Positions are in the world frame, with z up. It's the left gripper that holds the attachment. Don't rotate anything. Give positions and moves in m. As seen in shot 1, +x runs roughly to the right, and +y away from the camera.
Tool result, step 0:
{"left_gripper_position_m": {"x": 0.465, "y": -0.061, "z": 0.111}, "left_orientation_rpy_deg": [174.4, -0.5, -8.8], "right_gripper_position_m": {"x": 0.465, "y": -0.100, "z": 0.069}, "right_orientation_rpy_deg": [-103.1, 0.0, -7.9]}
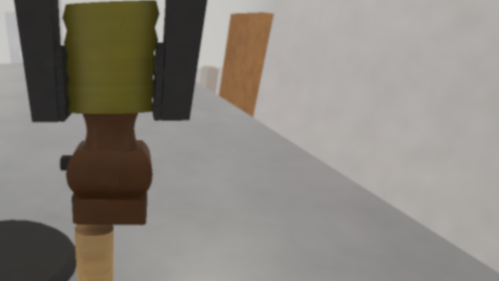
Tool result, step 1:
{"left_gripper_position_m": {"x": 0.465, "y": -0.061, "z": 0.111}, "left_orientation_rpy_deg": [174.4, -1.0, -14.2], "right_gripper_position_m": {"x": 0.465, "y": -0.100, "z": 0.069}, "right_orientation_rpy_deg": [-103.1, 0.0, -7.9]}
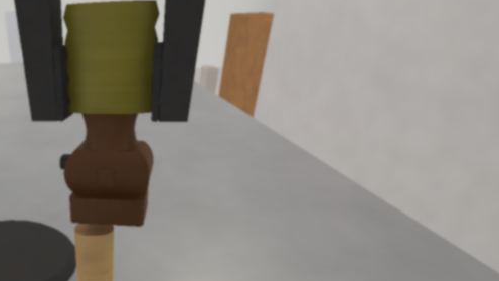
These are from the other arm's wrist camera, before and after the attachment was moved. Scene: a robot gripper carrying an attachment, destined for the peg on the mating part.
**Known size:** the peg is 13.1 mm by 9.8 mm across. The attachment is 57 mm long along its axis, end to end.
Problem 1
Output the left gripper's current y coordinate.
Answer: -0.061 m
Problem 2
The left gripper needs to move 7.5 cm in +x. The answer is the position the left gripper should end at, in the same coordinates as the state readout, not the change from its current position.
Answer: {"x": 0.540, "y": -0.061, "z": 0.111}
